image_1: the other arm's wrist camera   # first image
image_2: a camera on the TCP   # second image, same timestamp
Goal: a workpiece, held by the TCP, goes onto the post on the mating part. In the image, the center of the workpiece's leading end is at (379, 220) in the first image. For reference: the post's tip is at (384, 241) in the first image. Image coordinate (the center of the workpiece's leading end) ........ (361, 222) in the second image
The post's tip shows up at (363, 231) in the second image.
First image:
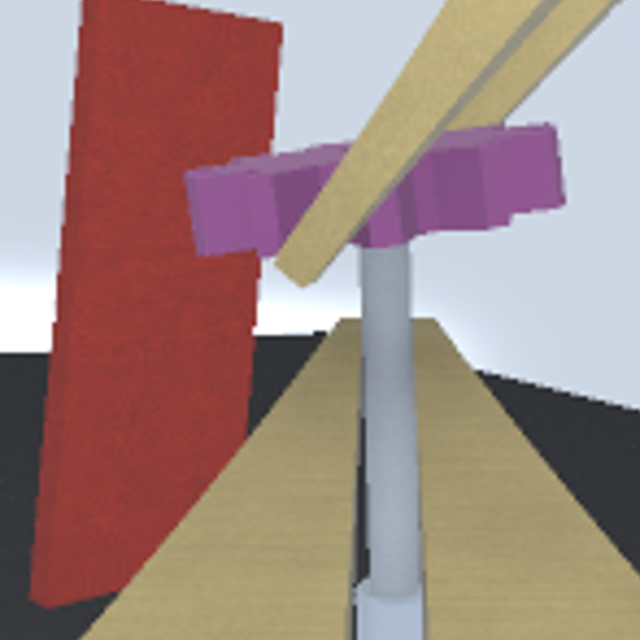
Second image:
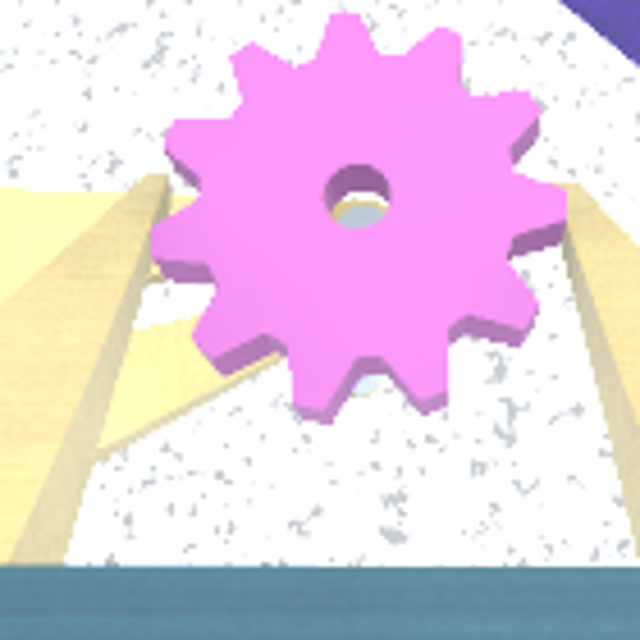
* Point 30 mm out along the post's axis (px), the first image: (377, 30)
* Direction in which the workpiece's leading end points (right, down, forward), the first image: [0.13, 0.99, 0.09]
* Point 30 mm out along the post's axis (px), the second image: (365, 170)
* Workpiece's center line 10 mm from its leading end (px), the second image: (357, 196)
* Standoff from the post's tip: 3.0 mm
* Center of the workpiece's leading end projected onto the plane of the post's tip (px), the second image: (361, 227)
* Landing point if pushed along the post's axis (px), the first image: (380, 241)
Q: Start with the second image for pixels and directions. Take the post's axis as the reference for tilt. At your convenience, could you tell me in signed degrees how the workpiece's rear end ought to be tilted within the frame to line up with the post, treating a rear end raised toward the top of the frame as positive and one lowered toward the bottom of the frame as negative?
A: -5°
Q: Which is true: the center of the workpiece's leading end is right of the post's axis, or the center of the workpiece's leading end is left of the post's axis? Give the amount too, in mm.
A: Left, 0.2 mm
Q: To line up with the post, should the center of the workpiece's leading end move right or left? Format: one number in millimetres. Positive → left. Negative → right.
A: -0.2
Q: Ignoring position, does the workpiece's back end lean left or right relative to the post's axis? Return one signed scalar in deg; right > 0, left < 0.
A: -4
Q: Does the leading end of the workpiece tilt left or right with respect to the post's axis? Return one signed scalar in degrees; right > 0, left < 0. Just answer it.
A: 4
